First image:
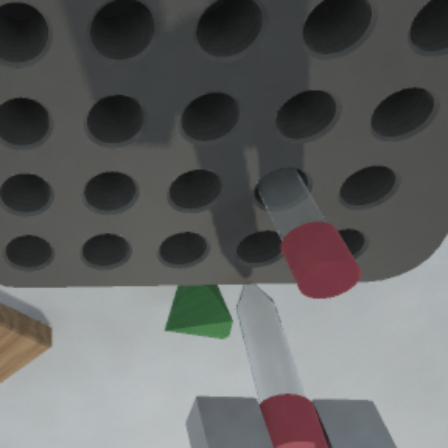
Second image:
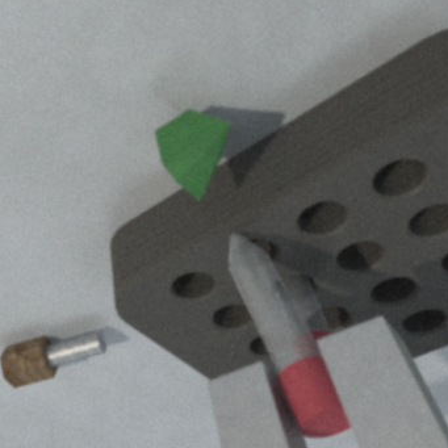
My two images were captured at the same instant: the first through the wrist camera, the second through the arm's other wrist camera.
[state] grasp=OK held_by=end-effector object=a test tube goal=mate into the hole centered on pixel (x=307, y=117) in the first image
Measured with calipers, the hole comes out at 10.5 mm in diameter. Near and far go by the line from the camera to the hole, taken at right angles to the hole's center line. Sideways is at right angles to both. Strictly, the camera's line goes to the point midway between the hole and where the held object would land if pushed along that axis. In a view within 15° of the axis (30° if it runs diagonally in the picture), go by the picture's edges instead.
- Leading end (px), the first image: (248, 283)
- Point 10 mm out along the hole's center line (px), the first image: (329, 150)
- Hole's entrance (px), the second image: (328, 320)
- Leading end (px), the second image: (234, 236)
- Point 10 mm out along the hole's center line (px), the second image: (343, 356)
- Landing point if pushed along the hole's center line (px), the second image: (233, 231)
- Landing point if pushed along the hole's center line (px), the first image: (247, 279)
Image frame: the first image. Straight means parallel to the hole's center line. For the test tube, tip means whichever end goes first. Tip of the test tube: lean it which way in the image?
Left
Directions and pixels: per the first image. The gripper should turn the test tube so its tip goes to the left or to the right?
So the tip goes to the left.
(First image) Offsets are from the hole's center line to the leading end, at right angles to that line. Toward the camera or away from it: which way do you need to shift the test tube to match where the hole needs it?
Toward
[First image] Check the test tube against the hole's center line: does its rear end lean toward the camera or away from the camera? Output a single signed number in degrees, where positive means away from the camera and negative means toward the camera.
-8
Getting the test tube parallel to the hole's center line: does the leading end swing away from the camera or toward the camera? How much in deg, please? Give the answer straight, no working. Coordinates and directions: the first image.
Toward, 8°
